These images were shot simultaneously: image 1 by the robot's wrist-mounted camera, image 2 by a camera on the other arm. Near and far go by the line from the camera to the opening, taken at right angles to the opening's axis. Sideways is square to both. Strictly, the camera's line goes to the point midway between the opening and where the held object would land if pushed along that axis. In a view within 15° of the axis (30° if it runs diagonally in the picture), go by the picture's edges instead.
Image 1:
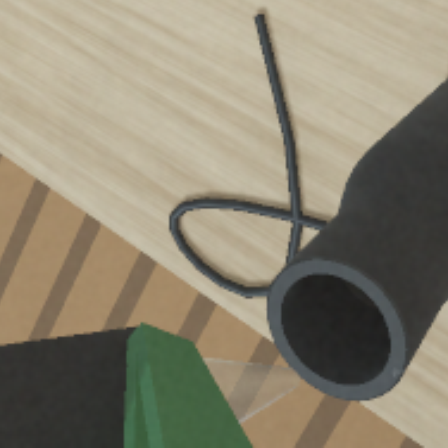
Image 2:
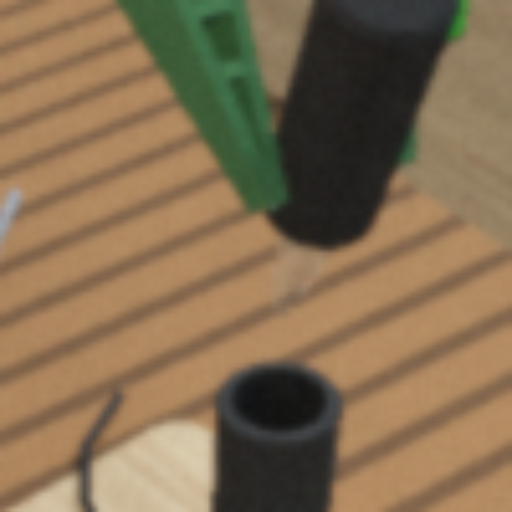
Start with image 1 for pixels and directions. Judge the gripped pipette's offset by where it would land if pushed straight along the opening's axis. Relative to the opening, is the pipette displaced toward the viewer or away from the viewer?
Toward the viewer
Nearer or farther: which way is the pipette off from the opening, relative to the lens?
Nearer
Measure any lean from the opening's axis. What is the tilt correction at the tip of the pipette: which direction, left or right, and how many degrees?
Left, 19°
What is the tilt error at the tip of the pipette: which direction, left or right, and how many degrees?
Right, 19°
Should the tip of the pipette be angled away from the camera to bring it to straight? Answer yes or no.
no
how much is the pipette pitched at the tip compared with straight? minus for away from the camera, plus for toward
-4°
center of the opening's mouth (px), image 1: [333, 329]
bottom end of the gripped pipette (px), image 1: [292, 377]
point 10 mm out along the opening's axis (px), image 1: [310, 359]
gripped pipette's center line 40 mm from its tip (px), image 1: [68, 427]
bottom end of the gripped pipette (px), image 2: [281, 312]
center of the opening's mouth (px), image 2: [279, 399]
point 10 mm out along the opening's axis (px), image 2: [283, 350]
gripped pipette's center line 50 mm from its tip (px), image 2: [358, 83]
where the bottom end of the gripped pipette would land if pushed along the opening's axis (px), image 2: [273, 403]
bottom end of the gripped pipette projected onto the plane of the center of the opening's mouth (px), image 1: [336, 321]
